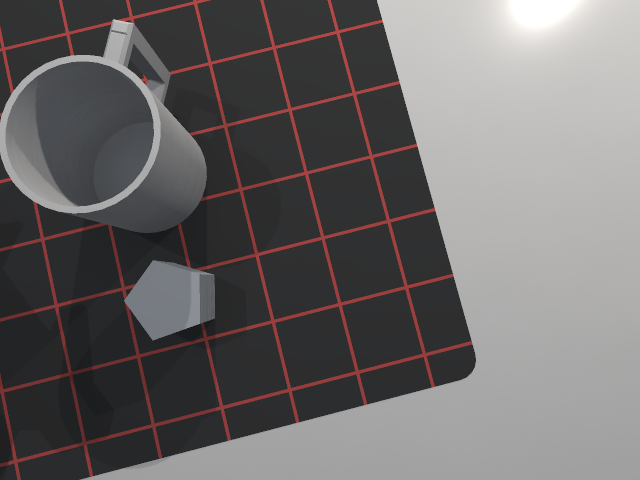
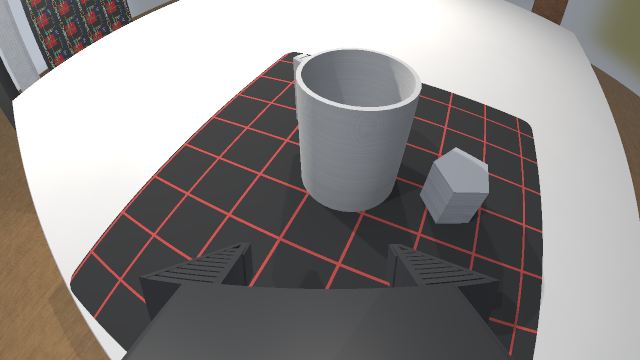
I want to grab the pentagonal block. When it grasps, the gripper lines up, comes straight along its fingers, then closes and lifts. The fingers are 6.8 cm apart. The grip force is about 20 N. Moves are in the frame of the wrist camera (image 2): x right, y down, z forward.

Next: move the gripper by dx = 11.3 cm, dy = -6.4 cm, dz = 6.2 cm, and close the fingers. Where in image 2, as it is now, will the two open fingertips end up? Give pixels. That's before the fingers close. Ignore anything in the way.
[428, 147] and [503, 150]

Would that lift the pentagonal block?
No

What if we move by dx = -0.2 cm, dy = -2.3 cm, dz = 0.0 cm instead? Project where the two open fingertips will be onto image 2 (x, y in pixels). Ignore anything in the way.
[246, 214] and [383, 216]

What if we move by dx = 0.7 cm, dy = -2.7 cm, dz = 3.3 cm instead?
[275, 201] and [387, 202]
